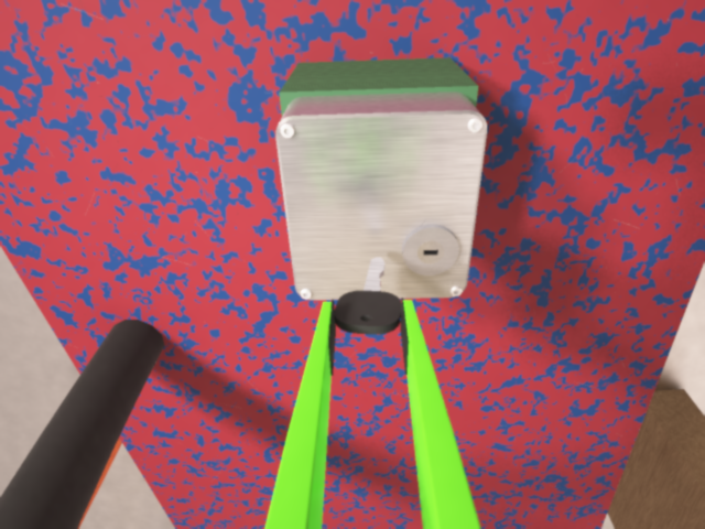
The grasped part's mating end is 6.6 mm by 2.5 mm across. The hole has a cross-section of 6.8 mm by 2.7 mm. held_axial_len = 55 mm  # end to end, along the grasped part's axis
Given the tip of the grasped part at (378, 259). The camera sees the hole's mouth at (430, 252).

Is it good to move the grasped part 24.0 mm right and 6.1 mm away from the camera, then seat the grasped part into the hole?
No. Swing the grasped part's back end 6° right and 7° away from the camera, pivoting on its tip. Then make that move, and slide it straight in.

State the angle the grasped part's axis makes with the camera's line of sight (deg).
27°

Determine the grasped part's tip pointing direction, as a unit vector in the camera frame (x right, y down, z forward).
[0.14, -0.47, 0.87]

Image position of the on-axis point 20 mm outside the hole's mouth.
(436, 276)

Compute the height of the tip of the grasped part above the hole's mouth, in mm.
8.9 mm

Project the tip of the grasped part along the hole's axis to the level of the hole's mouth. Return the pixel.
(378, 249)

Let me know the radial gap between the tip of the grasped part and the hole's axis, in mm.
24.8 mm
